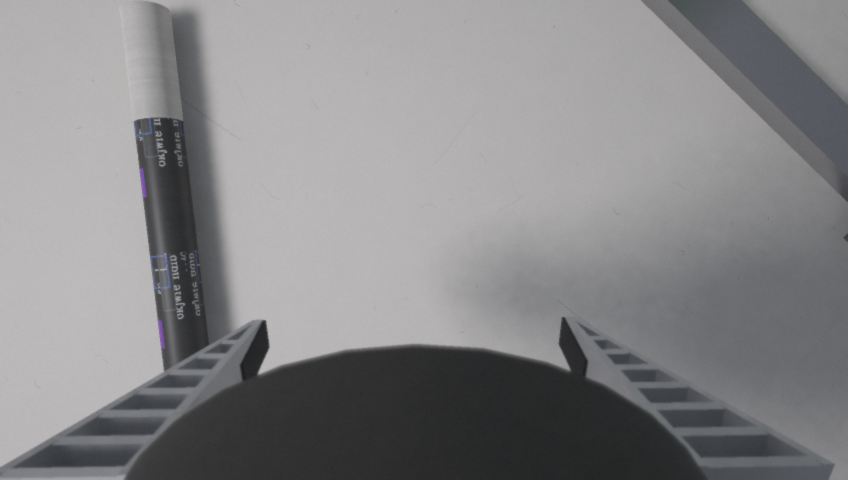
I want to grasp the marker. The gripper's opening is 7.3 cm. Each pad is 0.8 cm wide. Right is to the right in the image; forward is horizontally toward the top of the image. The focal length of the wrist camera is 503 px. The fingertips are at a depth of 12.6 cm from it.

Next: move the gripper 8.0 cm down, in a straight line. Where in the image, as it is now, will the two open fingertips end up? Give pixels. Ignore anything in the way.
(324, 289) and (503, 287)

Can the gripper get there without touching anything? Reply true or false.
false

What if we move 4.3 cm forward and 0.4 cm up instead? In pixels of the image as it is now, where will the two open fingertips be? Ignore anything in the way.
(260, 159) and (566, 158)

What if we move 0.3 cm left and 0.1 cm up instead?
(254, 334) and (548, 331)

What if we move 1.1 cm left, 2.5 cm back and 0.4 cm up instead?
(219, 441) and (520, 436)

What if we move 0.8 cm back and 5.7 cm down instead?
(314, 320) and (514, 318)

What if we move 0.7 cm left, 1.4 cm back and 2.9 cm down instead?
(271, 358) and (508, 356)
